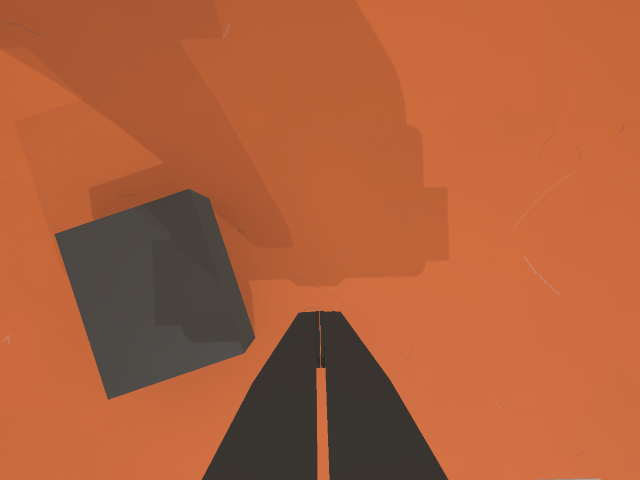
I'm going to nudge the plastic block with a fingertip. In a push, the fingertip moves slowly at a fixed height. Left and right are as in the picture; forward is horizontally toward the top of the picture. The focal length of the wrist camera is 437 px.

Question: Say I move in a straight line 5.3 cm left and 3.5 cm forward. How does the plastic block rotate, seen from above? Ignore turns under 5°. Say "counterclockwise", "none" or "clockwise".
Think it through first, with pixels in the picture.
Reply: The push goes from (319, 315) to (155, 205).
In the picture, it goes mostly left.
The center of mass is at (163, 290).
The push's line passes above the center of mass.
Pushing left, above the center of mass, turns it counterclockwise.
Answer: counterclockwise

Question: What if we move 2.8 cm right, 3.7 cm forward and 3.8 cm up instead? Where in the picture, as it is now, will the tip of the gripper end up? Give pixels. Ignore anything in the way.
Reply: (439, 181)

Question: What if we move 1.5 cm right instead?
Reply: (366, 315)
